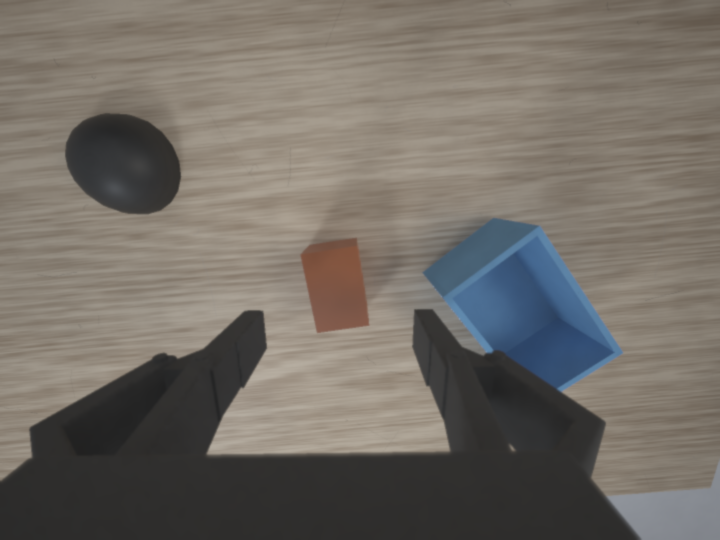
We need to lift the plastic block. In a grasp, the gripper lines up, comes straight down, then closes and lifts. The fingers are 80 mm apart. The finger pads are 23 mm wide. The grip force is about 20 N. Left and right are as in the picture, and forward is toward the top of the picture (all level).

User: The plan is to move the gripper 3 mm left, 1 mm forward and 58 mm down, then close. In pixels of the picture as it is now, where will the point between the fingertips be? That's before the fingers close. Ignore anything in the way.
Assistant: (340, 291)

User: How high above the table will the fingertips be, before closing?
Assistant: 15 mm

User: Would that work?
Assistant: Yes.

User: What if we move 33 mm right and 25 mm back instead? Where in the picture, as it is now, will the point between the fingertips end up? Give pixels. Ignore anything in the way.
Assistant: (398, 369)

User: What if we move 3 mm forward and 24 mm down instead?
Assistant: (341, 306)

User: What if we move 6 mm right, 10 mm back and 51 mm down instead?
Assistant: (351, 309)

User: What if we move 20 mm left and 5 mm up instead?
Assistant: (301, 333)

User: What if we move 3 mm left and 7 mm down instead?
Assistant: (334, 323)

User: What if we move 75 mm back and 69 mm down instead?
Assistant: (346, 371)

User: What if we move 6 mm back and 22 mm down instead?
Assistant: (341, 321)

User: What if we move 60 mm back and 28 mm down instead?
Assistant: (343, 388)
